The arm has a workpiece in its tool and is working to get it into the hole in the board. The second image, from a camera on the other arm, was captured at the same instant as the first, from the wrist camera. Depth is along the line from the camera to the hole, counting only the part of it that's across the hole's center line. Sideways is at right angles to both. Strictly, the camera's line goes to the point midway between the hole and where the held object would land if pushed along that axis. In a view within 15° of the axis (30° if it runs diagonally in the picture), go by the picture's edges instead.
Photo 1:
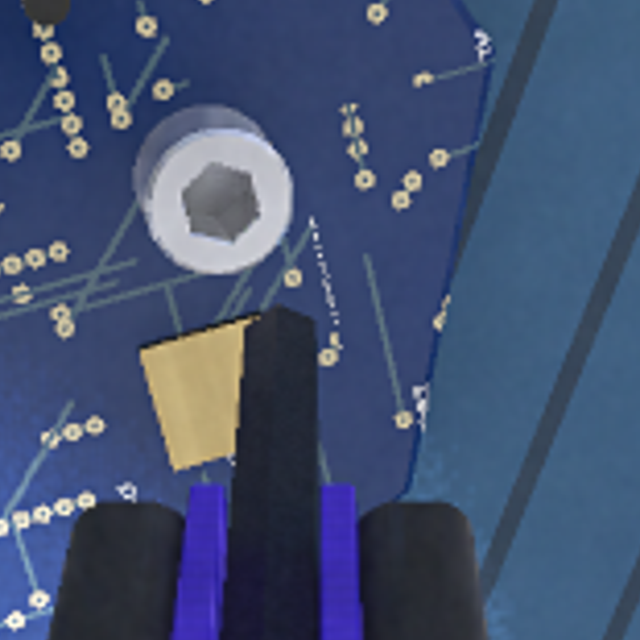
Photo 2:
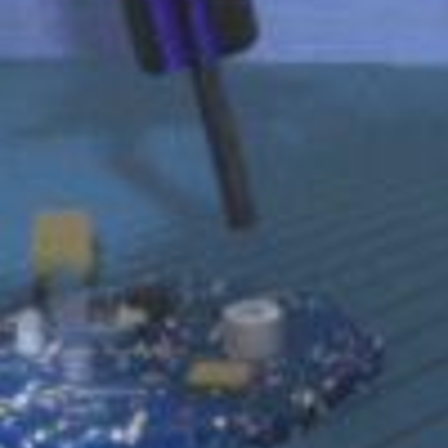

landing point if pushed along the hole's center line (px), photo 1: (240,262)
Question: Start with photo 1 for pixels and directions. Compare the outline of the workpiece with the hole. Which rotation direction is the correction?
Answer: Counterclockwise
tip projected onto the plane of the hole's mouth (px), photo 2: (249,317)
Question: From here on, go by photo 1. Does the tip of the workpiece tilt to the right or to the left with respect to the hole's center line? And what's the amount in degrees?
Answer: 11° right
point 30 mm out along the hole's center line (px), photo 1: (302,351)
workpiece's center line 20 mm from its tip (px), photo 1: (276,482)
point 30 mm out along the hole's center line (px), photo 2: (243,141)
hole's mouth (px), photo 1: (220,204)
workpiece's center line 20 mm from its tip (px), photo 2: (215,112)
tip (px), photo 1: (281,339)
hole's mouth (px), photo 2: (250,310)
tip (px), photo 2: (245,227)
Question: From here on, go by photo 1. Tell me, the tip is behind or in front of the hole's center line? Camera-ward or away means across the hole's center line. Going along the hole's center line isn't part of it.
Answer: behind
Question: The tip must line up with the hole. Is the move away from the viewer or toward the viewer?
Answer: toward
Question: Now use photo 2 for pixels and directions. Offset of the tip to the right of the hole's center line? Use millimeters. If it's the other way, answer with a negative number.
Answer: 0
